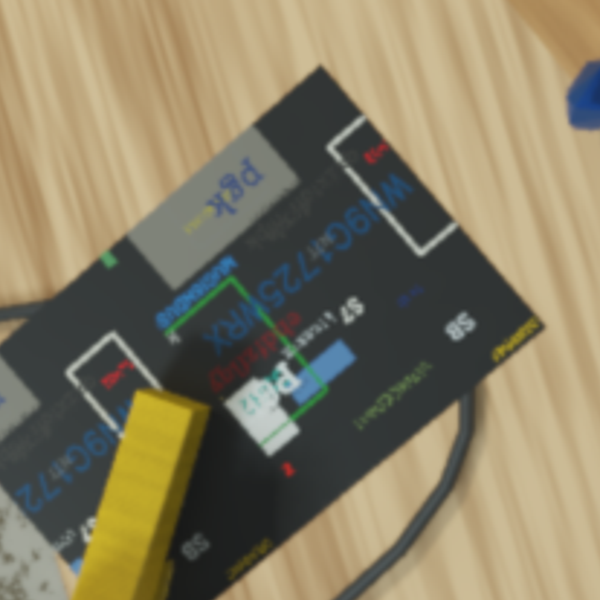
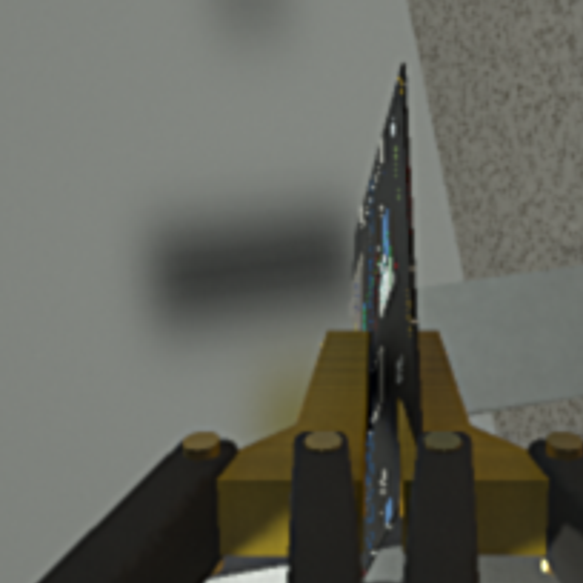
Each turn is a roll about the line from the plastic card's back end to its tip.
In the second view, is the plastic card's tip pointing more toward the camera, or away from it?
Away

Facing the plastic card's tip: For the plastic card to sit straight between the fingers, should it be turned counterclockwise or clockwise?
Clockwise
